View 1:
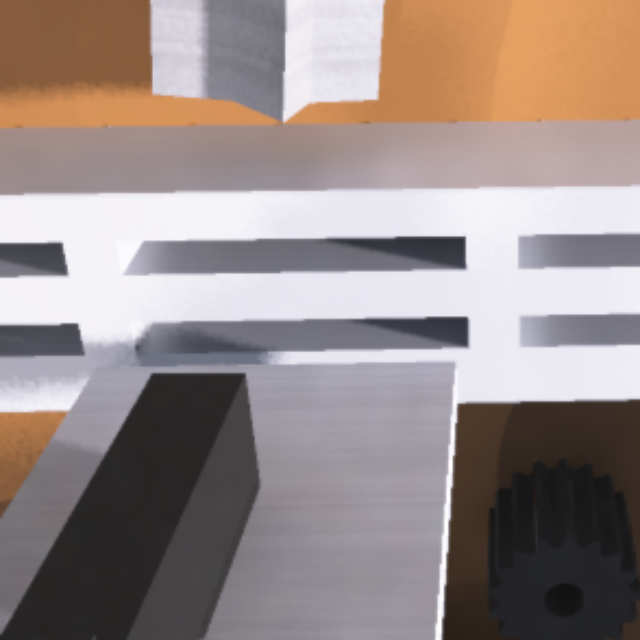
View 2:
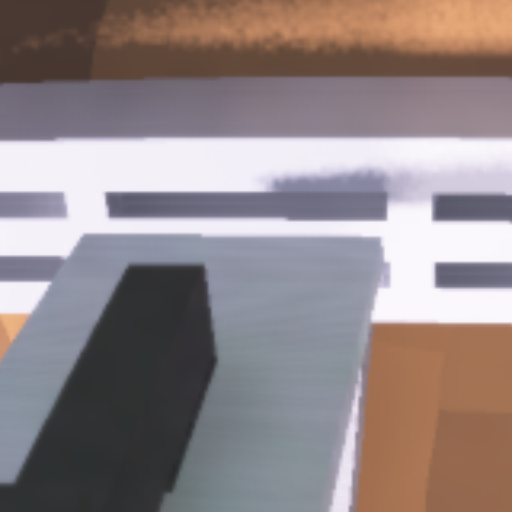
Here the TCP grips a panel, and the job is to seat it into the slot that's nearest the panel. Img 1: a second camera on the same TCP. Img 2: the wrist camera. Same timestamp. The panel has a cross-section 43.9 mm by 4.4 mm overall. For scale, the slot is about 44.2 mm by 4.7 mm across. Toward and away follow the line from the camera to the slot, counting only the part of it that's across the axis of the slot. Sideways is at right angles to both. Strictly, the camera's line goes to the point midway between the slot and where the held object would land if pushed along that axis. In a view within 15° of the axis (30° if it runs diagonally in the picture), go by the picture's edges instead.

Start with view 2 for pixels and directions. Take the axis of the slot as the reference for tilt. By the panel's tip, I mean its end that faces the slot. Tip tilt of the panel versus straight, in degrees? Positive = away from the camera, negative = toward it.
-2°
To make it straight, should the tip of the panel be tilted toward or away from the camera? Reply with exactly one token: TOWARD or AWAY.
AWAY
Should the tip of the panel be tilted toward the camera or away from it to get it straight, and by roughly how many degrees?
Away from the camera, 2°
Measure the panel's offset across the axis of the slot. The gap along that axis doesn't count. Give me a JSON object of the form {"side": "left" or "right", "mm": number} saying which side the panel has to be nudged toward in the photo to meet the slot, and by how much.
{"side": "left", "mm": 1.1}
